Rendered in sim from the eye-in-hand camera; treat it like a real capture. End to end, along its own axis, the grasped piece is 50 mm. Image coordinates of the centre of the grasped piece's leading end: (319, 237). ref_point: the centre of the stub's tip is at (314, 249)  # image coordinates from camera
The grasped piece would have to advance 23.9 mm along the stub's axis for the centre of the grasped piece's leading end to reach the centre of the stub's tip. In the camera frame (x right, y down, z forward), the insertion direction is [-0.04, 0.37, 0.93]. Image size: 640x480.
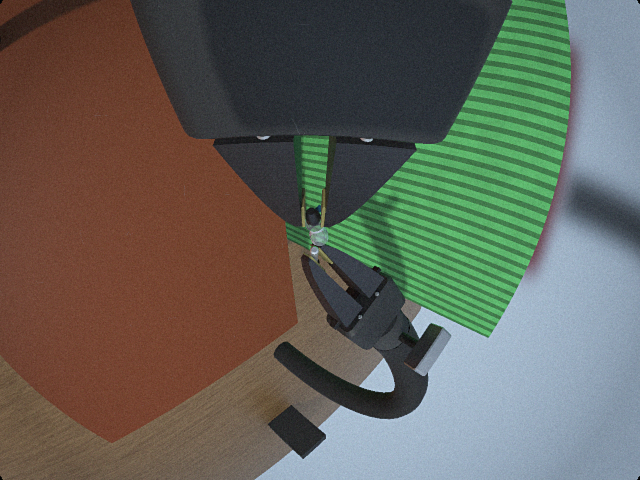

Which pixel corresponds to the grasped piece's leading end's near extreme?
(319, 246)
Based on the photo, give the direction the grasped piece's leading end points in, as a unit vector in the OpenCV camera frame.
[0.11, 0.35, 0.93]
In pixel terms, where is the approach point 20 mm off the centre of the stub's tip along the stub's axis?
(314, 241)
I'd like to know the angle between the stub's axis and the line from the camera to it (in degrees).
19°
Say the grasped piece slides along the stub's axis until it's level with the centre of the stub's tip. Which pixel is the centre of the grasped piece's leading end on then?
(318, 247)
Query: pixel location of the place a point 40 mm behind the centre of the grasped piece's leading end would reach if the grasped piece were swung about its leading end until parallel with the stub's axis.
(321, 216)
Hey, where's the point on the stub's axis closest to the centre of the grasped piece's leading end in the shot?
(314, 240)
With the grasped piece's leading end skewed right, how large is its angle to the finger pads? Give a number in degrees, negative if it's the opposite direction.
8
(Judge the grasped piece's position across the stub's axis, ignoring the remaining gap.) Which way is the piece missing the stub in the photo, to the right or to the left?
It's missing it to the right.
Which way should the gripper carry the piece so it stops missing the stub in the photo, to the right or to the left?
It should carry it to the left.
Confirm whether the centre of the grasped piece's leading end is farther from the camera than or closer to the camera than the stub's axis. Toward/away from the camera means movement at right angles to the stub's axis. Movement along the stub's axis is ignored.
farther
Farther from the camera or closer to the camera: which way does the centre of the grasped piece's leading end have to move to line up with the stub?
closer
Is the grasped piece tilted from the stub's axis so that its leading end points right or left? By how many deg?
right, 8°
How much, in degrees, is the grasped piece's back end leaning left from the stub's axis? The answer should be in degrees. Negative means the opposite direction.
8
